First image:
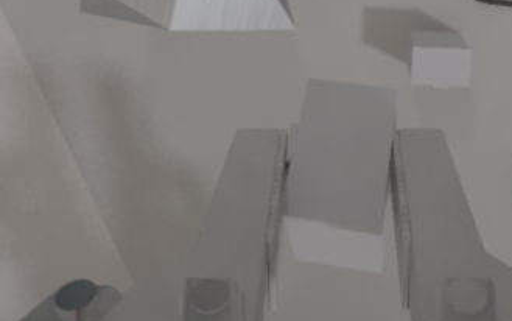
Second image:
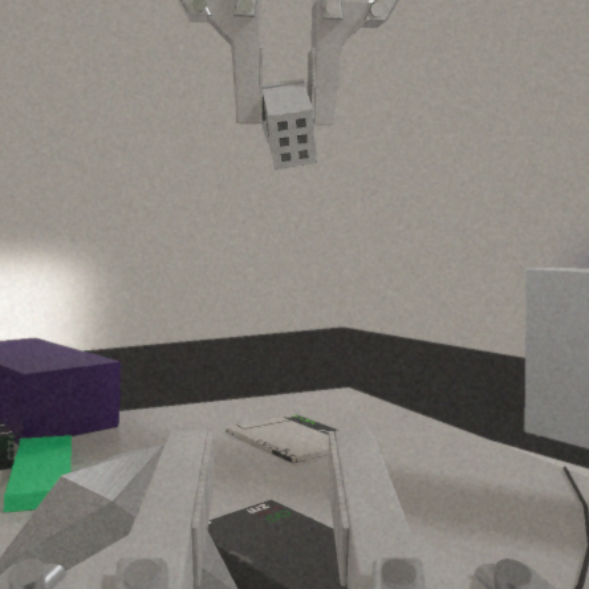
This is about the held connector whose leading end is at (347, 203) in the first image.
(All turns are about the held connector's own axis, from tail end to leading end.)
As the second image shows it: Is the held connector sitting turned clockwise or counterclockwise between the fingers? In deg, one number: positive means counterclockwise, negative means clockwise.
9
